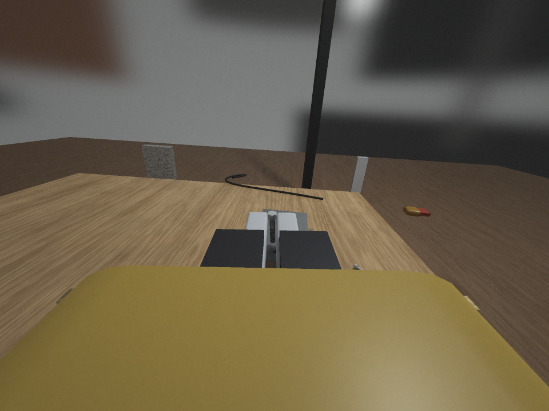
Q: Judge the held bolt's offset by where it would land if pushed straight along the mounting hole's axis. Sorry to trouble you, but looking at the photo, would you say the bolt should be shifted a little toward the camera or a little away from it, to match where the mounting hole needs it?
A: toward
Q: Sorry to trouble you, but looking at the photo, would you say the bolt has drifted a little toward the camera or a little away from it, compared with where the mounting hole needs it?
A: away
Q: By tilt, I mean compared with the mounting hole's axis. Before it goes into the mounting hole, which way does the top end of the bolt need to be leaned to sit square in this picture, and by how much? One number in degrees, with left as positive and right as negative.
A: -4°
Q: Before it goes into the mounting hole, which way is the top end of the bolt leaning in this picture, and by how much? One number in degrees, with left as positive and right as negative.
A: 4°
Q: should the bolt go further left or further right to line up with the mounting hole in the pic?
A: further right
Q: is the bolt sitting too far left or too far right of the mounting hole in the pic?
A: too far left
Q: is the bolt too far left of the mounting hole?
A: yes
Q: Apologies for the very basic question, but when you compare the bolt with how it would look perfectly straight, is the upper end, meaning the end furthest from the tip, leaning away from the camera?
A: No
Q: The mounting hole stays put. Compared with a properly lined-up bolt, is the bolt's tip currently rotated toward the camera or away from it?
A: The tip is rotated 5° away from the camera.
